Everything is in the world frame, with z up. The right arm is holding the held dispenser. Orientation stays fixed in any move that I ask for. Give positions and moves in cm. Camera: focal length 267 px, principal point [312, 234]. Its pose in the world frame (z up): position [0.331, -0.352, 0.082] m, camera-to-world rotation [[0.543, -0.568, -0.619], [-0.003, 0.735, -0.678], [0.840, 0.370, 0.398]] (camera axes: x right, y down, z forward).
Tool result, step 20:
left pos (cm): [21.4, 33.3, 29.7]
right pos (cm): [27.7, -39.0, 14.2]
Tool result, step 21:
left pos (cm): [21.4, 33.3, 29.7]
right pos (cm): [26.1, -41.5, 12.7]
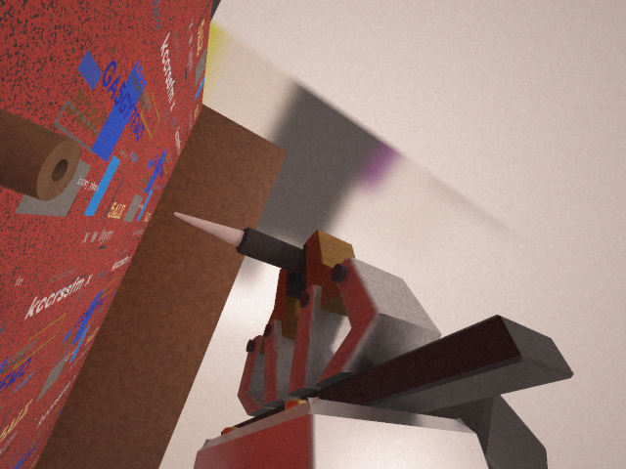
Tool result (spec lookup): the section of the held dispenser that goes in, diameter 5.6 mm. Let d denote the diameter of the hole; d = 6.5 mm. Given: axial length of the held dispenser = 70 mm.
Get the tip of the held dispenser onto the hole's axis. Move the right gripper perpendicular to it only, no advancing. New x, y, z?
[26.1, -41.5, 12.7]
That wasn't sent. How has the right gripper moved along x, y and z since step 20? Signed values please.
[-1.6, -2.5, -1.5]
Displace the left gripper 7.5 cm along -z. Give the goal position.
[21.4, 33.3, 22.2]
